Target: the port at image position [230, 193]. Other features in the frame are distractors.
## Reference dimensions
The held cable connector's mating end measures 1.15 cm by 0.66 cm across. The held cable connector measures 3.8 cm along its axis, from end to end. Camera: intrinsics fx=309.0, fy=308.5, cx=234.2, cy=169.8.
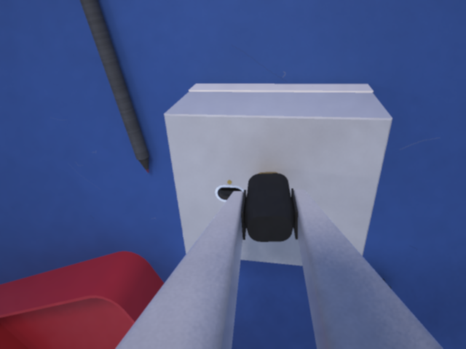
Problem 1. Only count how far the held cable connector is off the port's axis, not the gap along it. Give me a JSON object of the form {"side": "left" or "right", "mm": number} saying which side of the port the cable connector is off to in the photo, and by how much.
{"side": "right", "mm": 14}
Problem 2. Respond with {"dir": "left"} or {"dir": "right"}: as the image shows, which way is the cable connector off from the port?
{"dir": "right"}
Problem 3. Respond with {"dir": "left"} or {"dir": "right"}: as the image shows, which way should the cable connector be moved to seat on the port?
{"dir": "left"}
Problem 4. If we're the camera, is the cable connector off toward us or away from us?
toward us
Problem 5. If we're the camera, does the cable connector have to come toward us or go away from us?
away from us
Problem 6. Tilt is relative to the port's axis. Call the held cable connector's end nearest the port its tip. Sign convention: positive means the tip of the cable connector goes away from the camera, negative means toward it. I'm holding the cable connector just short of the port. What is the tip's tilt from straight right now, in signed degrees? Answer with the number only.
8
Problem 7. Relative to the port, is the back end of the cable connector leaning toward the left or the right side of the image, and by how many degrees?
Toward the right side, 4 degrees
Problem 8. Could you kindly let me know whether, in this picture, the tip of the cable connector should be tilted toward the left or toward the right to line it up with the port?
The tip should be tilted toward the right.
